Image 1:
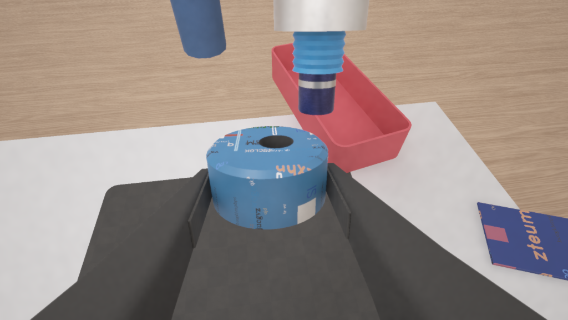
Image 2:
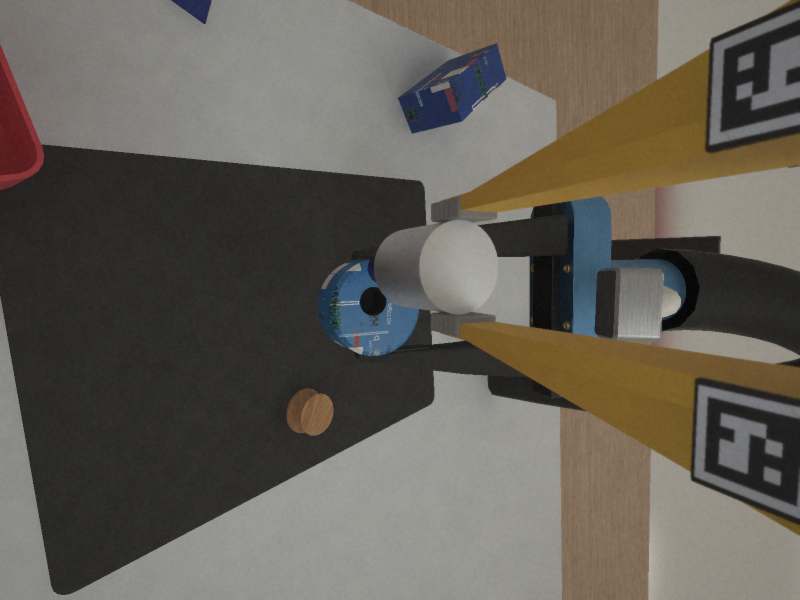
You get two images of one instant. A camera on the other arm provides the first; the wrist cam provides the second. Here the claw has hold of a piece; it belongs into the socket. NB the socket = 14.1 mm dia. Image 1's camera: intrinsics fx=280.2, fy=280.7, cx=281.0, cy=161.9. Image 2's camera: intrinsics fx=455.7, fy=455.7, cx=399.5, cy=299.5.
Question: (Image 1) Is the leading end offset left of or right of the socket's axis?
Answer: right
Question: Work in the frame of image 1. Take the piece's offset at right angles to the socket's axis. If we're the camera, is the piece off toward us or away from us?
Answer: away from us
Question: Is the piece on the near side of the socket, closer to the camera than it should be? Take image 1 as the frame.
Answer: No
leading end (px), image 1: (315, 110)
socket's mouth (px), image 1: (276, 141)
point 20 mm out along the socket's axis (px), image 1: (274, 91)
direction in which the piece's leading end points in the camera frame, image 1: [0.01, 0.90, 0.44]
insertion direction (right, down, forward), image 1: [0.02, 0.90, 0.45]
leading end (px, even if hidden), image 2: (380, 268)
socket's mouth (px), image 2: (373, 301)
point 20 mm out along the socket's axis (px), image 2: (391, 304)
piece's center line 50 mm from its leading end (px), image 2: (437, 267)
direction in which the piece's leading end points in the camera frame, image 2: [-0.44, -0.06, 0.89]
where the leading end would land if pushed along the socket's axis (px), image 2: (370, 268)
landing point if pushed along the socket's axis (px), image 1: (314, 138)
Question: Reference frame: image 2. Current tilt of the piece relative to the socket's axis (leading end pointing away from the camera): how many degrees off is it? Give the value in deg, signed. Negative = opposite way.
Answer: 0.1
